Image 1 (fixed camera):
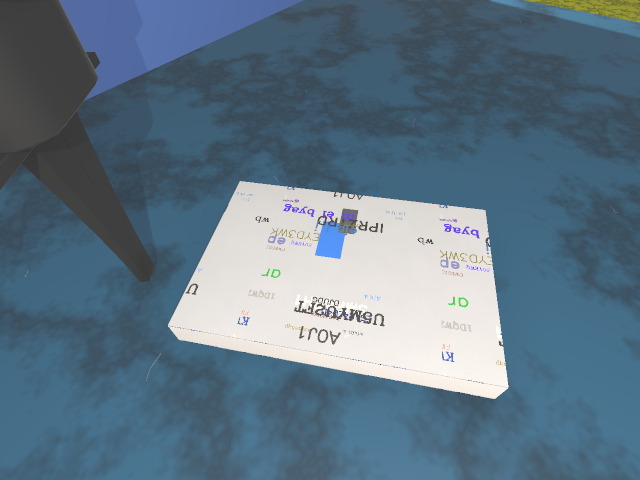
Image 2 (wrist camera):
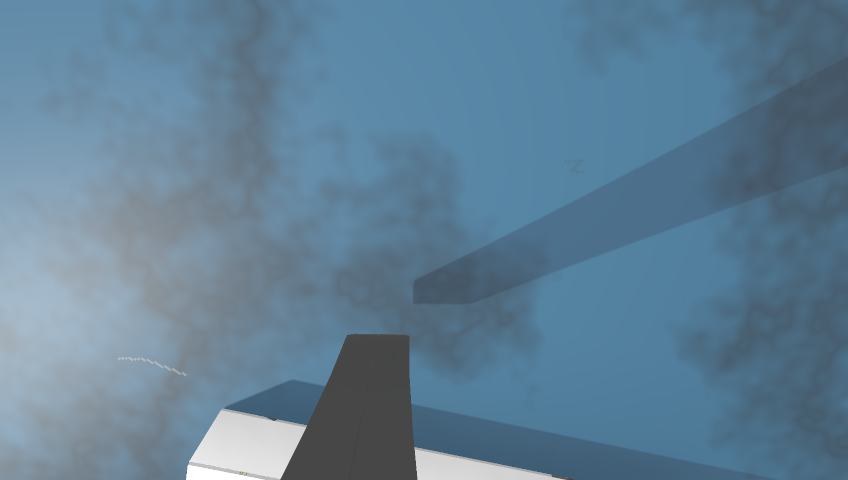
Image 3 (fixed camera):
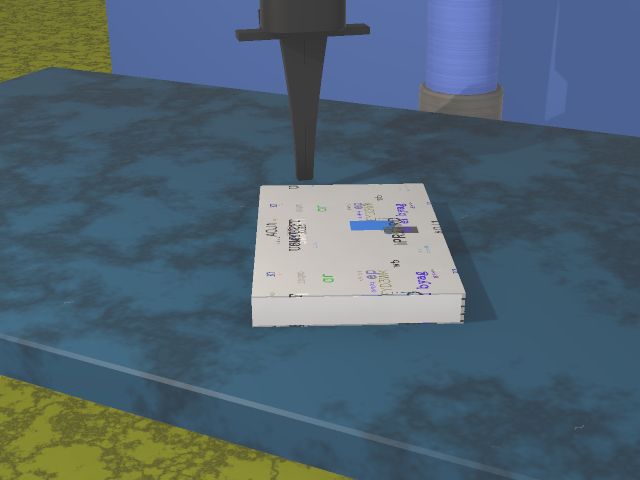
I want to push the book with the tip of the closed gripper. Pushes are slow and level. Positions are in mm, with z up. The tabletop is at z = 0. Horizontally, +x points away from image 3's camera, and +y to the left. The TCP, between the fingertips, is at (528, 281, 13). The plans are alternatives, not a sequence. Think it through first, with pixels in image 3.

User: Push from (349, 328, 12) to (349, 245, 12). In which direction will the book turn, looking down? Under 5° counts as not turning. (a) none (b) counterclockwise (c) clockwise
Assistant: Center of mass: (349, 245)
Path: (227, 277) to (357, 276)
Looking along the push, its line passes 52 mm right of the center of mass.
Pushing on the right turns it counterclockwise.
Answer: b

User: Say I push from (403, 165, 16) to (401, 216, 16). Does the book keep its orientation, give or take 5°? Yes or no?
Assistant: Center of mass: (349, 245)
Path: (472, 237) to (398, 238)
Looking along the push, its line passes 2 mm left of the center of mass.
That leaves almost no lever to turn it.
Answer: Yes

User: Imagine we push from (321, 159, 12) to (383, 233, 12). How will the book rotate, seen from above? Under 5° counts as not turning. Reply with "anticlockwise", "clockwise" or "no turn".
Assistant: Center of mass: (349, 245)
Path: (503, 297) to (374, 254)
Looking along the push, its line passes 4 mm left of the center of mass.
The fingertip meets that side 42° from head-on, so it slides along it, and the force ends up left of the center of mass.
That turns it clockwise.
Answer: clockwise
